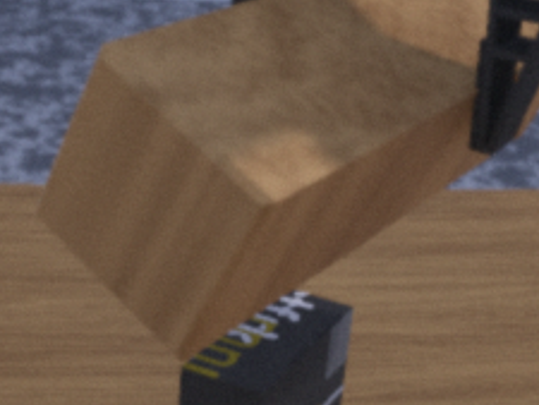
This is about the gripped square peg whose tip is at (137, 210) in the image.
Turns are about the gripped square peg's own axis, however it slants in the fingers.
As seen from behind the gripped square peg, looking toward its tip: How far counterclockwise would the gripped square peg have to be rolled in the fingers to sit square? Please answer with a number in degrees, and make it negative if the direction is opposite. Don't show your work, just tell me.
-26
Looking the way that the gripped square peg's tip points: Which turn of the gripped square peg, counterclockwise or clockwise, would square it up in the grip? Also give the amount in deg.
Clockwise, 26 degrees
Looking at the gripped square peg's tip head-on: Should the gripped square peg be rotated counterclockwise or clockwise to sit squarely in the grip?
Counterclockwise
